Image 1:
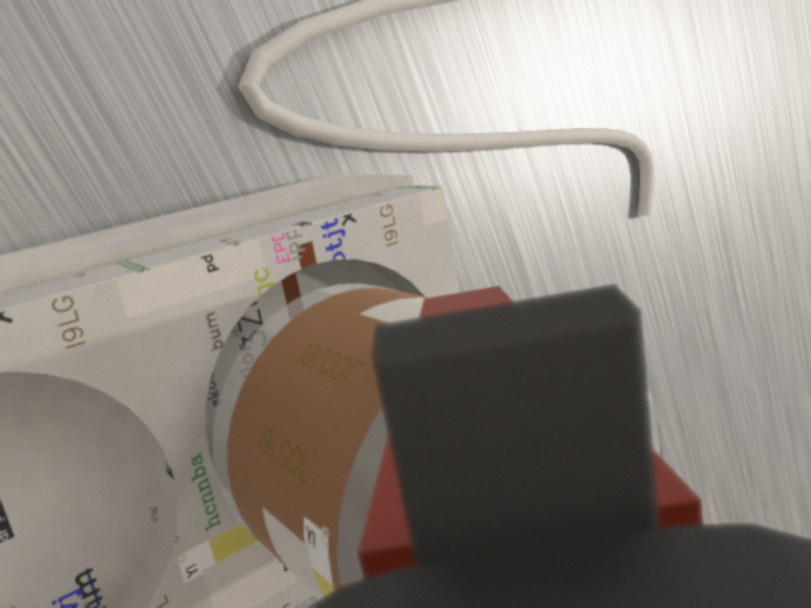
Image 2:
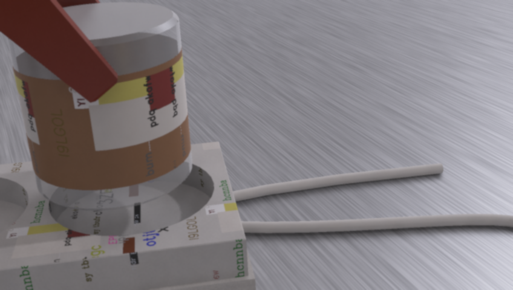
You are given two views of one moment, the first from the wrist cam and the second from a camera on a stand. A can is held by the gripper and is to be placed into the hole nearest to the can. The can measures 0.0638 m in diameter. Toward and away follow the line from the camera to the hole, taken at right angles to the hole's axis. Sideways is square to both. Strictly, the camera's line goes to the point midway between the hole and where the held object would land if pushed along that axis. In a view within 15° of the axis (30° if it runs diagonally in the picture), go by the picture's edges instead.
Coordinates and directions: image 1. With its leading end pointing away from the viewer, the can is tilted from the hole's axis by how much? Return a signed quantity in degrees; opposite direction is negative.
0
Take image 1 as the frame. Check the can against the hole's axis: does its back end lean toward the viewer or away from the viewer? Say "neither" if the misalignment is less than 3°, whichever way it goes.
neither
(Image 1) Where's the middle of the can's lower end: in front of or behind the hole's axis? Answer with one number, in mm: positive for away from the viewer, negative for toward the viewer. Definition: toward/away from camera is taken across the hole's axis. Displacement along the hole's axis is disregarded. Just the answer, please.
-4
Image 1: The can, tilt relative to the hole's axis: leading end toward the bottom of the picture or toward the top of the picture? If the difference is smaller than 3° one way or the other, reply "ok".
ok
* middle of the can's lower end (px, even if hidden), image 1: [340, 417]
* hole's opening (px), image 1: [341, 398]
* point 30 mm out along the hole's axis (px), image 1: [412, 433]
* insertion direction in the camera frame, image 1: [-0.58, -0.15, 0.80]
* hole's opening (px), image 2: [132, 192]
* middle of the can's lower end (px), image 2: [116, 175]
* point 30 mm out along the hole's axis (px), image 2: [123, 127]
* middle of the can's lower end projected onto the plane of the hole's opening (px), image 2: [119, 194]
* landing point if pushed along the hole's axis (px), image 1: [321, 407]
